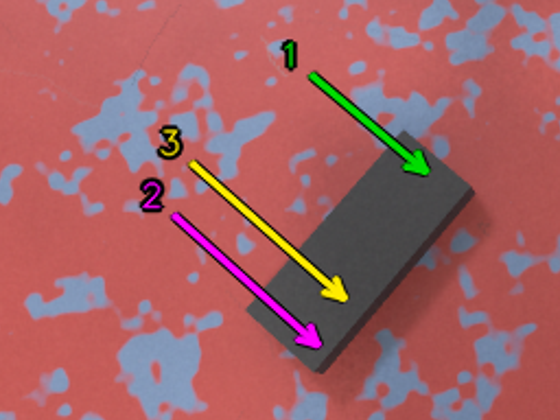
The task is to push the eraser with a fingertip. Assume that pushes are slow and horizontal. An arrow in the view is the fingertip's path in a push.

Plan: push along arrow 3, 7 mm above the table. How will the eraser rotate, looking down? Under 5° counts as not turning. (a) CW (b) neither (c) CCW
c
